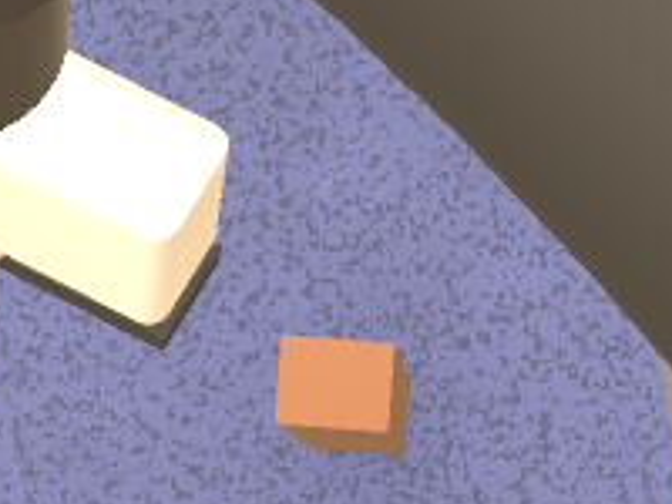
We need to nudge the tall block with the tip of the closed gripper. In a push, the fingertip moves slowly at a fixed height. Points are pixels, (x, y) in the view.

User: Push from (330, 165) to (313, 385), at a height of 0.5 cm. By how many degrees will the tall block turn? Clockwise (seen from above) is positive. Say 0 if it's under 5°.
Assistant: -18
